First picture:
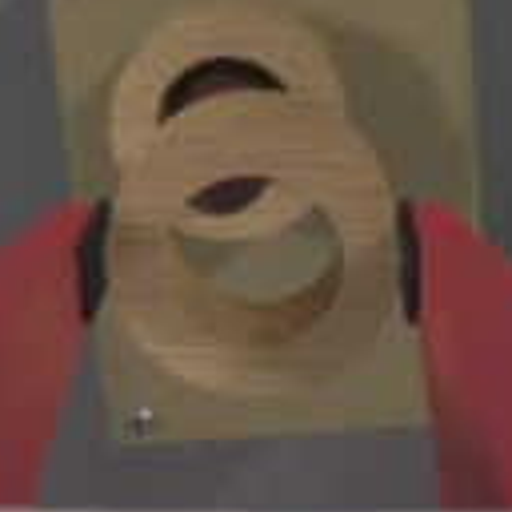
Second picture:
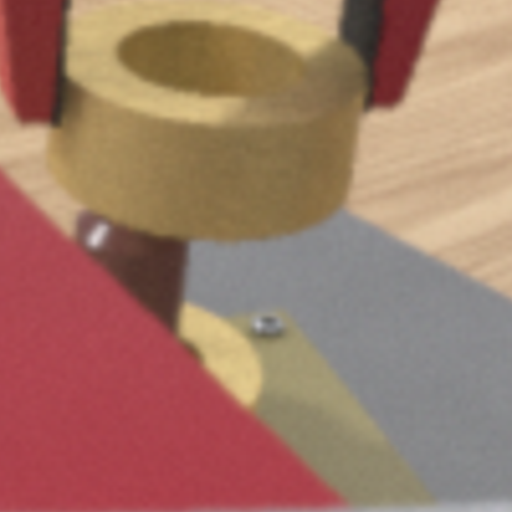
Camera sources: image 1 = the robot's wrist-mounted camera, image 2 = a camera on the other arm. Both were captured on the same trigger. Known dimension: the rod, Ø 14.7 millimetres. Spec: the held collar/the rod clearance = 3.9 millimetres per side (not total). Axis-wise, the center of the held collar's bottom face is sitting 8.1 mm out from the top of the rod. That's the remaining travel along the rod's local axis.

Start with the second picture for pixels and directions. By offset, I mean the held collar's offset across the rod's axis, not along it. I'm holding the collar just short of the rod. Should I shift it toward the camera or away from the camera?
I should shift it away from the camera.
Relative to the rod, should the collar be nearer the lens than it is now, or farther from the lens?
Farther
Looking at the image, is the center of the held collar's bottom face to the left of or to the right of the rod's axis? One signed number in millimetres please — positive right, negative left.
7
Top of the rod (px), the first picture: (216, 169)
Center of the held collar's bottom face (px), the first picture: (256, 223)
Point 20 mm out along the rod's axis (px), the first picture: (204, 217)
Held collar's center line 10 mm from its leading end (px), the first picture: (253, 250)
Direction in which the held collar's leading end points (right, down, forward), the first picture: [0.00, -0.35, 0.94]
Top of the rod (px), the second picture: (134, 212)
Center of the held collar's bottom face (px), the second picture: (198, 168)
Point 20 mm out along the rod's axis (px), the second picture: (147, 62)
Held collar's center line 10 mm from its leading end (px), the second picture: (207, 92)
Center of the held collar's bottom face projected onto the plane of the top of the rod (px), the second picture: (192, 228)
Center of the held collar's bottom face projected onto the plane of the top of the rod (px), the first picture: (259, 204)
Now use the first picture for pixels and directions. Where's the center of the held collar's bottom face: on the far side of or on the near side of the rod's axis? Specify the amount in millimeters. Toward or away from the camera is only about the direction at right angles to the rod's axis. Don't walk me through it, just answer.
4 mm to the far side
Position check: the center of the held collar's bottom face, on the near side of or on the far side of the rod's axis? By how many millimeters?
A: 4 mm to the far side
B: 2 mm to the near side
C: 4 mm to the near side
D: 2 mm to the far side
A
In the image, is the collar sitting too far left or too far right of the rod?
Right
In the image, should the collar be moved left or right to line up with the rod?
Left
